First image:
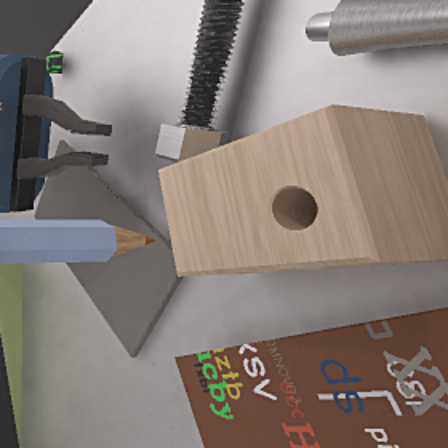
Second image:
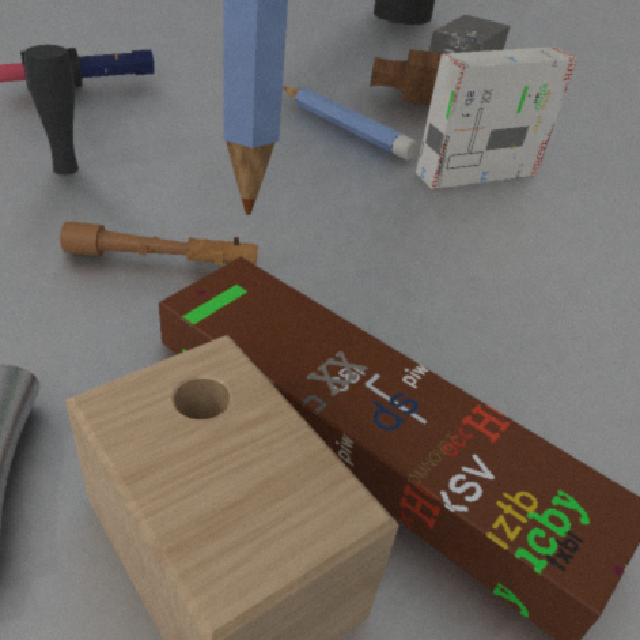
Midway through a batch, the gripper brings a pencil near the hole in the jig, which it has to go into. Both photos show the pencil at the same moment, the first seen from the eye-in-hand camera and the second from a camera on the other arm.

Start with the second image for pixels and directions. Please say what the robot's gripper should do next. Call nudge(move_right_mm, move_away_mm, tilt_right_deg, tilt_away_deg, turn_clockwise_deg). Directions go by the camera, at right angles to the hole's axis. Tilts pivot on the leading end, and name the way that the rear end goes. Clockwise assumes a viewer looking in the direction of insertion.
nudge(-9.5, -0.9, 0, 0, 0)
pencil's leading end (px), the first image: [153, 240]
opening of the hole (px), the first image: [292, 208]
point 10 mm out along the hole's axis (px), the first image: [267, 208]
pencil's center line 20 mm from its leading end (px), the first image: [90, 240]
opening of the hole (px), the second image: [202, 396]
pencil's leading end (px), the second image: [248, 213]
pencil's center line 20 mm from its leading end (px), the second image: [251, 110]
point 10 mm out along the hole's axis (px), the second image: [201, 366]
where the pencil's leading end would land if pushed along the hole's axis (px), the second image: [242, 393]
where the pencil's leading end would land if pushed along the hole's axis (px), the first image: [285, 239]
